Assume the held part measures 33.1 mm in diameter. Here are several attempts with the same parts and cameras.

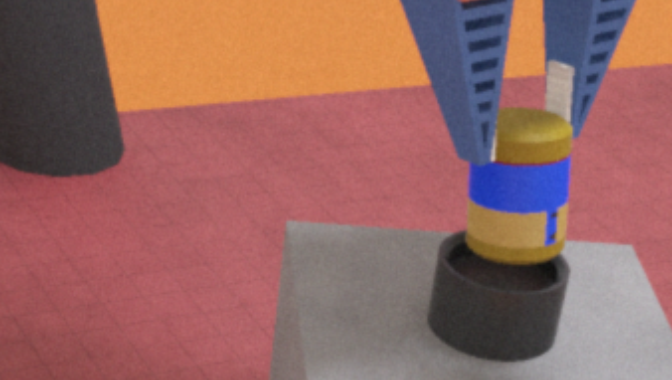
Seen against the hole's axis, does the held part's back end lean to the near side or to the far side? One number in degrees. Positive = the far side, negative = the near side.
6
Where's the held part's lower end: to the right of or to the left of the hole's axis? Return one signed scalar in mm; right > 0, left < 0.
3
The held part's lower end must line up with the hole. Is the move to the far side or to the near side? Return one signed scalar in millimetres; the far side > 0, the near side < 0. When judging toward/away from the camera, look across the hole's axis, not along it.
-3
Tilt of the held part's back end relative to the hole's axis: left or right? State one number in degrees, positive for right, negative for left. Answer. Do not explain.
-8
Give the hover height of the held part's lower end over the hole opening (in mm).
4

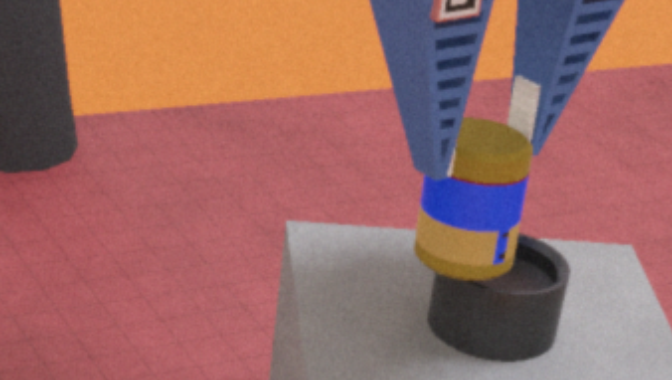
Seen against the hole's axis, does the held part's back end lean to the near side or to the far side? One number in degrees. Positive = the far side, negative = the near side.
2
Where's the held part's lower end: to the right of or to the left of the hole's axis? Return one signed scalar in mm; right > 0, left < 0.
-14
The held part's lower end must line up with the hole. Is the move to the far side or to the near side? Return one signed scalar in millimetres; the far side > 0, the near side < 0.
9
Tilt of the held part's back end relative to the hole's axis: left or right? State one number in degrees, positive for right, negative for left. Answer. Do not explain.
-1
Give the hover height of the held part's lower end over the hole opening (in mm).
2

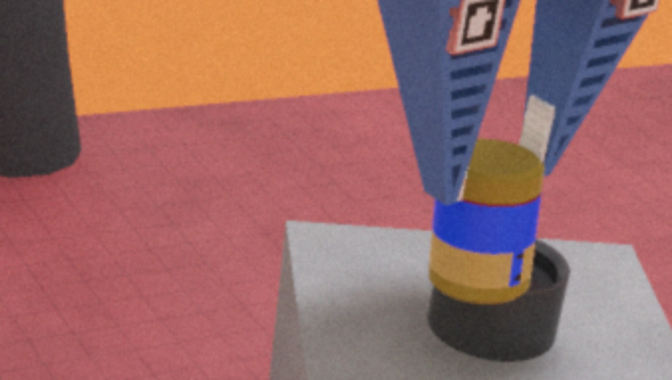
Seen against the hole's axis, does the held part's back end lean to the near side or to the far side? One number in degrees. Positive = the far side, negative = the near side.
3
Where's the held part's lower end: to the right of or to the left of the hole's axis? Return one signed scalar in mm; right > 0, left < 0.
-7
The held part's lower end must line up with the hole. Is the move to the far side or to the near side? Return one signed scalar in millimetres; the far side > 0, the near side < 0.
22
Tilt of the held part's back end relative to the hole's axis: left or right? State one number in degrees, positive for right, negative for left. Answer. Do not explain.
-4
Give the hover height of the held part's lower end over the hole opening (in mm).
1

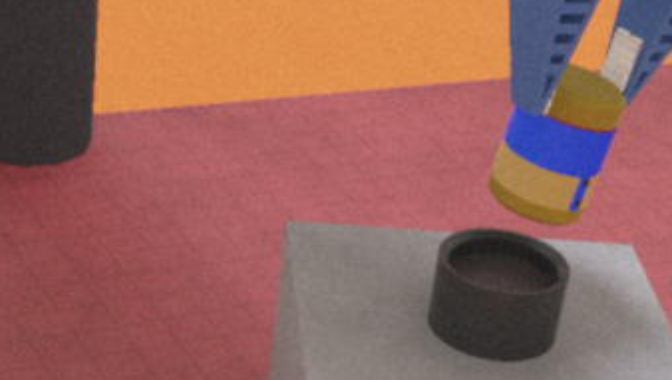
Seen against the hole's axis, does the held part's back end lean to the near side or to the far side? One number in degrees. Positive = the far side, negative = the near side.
4
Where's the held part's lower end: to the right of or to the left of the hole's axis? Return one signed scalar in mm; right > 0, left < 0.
6
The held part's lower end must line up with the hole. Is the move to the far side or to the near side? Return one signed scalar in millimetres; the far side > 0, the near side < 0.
-1
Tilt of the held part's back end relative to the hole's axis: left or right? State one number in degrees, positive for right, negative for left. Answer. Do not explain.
9
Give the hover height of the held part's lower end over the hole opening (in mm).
22

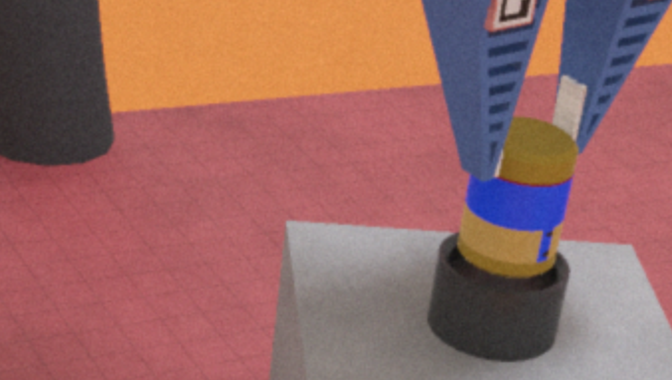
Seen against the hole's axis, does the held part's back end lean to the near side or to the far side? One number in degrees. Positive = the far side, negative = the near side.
0
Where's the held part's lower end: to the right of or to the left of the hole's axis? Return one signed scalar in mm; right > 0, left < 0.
0
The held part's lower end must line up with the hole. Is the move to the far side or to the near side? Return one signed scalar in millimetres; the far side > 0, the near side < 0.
0
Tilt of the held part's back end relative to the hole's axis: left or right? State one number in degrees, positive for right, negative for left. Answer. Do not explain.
0
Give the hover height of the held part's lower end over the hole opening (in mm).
2

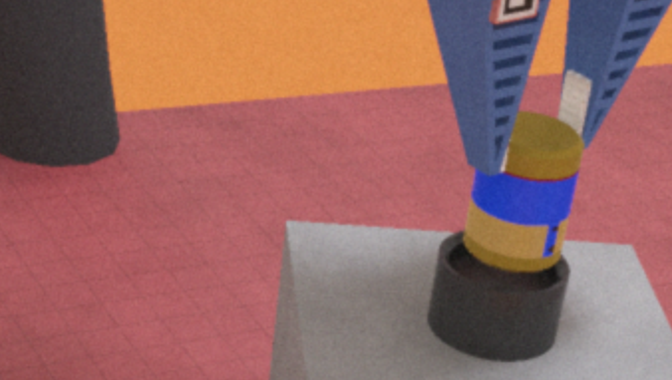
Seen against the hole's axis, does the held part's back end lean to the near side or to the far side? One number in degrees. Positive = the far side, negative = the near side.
0
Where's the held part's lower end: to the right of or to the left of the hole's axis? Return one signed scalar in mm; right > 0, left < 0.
2
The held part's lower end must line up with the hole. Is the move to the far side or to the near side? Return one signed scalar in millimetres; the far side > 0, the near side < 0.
-2
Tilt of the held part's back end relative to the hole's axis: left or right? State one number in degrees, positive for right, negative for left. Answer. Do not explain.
0
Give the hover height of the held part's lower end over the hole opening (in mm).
3

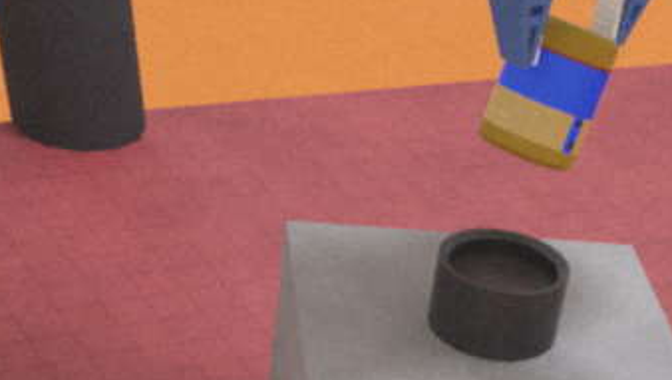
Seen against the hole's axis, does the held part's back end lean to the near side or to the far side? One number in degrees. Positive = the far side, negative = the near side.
18
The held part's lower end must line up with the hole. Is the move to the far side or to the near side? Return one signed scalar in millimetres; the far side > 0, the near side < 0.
-8
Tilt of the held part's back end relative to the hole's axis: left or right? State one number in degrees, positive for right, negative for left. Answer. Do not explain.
11
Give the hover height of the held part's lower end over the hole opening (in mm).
35

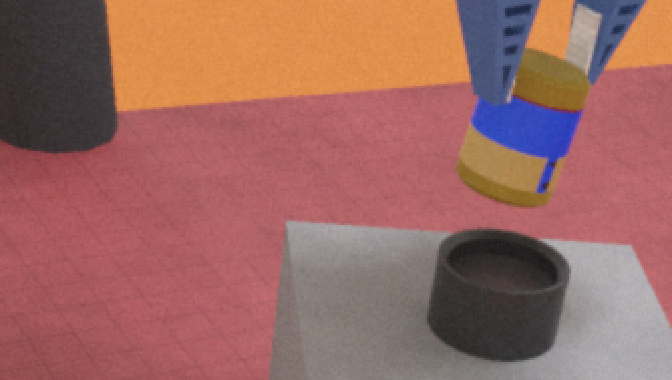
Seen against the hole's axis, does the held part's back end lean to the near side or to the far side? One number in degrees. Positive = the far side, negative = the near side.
7
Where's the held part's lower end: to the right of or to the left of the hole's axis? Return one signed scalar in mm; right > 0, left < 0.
-6
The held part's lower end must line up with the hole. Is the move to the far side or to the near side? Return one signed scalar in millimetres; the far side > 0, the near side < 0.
-6
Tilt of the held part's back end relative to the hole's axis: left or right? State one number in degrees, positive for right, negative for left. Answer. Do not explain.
8
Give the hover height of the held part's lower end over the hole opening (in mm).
23
